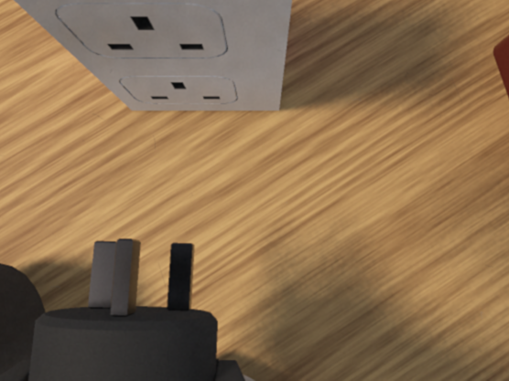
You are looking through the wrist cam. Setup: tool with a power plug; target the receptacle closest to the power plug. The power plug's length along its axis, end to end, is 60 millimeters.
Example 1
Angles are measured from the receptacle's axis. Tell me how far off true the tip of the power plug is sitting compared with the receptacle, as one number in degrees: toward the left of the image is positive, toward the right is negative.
-2°

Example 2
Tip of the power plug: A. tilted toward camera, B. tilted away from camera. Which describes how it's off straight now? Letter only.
B

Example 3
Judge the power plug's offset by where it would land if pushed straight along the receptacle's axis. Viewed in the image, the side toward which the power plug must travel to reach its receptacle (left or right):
Right
